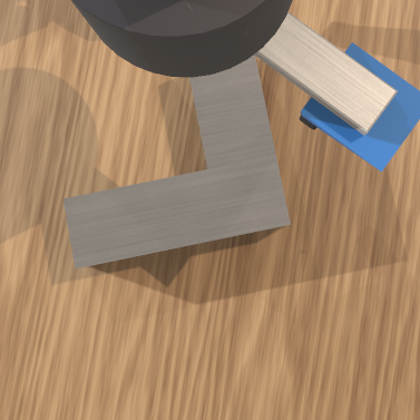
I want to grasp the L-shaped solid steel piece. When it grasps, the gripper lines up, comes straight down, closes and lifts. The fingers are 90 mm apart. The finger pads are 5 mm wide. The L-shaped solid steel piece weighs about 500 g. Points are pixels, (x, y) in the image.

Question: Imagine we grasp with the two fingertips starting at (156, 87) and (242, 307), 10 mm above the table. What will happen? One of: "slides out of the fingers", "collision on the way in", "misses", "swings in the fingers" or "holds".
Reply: holds
